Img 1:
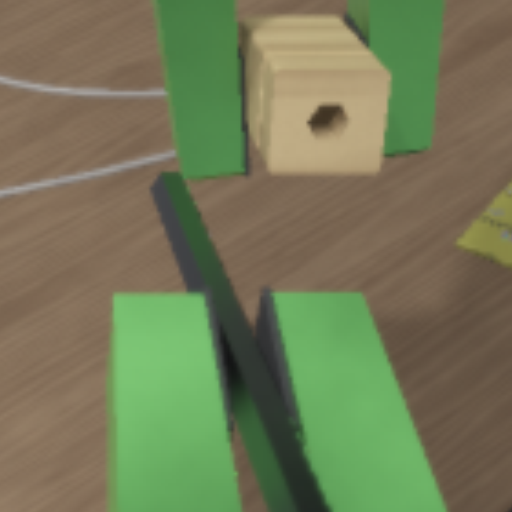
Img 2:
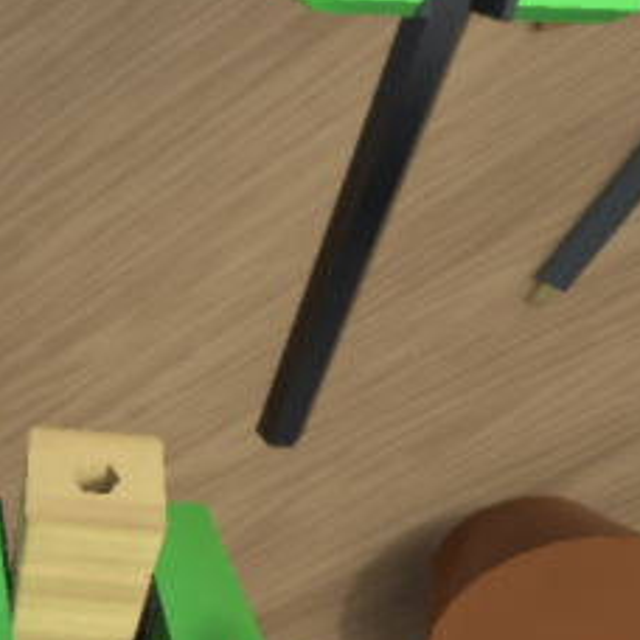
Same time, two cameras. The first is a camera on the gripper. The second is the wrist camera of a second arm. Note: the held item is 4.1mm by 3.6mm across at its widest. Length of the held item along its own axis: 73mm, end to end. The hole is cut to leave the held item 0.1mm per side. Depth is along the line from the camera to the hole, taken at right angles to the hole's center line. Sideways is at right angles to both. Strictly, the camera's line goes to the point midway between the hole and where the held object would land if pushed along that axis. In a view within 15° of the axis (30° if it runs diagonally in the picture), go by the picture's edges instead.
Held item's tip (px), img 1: (169, 188)
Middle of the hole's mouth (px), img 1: (328, 122)
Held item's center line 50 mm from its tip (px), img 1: (253, 393)
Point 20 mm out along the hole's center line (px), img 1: (374, 188)
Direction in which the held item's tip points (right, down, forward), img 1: [-0.02, -0.38, 0.92]
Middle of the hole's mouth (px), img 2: (95, 477)
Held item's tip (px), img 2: (278, 434)
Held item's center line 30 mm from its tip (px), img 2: (390, 135)
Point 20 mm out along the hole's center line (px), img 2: (134, 291)
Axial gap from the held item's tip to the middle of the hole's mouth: 0.2 mm
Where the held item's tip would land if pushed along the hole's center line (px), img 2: (277, 436)
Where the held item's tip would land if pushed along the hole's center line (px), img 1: (169, 187)
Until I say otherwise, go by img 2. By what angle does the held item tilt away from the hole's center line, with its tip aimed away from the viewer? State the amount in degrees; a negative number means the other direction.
2
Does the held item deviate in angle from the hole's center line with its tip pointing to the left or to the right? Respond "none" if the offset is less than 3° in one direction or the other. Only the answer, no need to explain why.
none
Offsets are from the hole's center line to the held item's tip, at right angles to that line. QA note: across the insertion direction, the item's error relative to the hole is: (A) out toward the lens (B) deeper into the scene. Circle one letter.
B
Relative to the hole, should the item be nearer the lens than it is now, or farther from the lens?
Nearer
